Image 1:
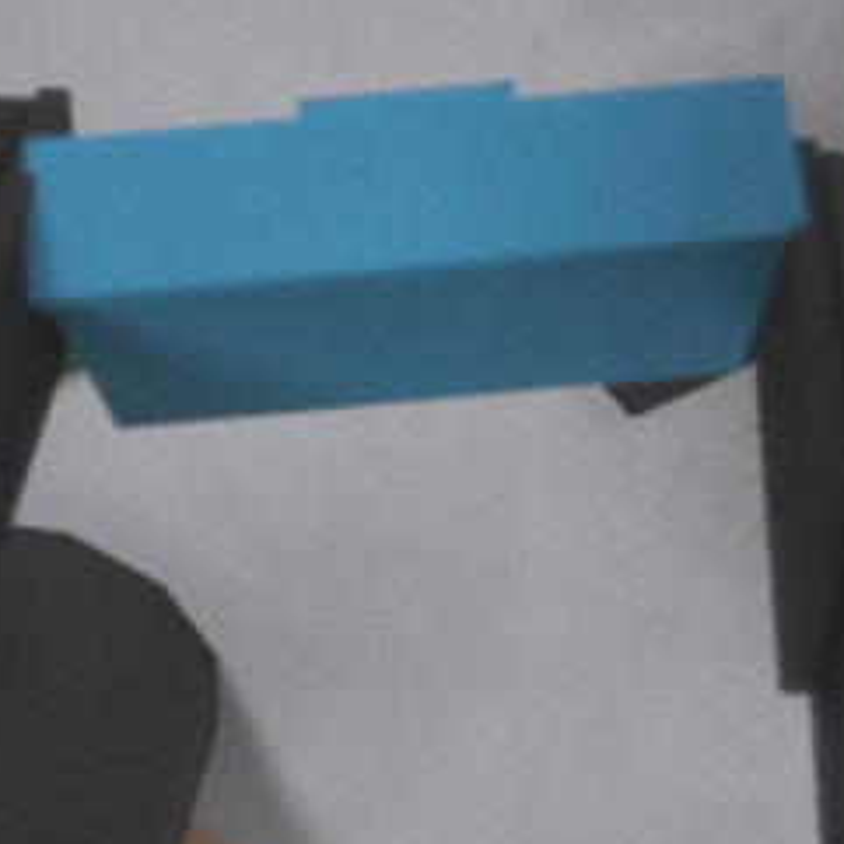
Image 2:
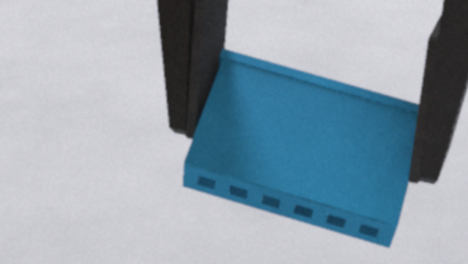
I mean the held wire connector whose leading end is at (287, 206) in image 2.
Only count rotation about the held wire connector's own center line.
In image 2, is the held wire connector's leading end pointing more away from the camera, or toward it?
toward
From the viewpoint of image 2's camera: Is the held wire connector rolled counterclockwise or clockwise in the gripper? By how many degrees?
clockwise, 9.6°
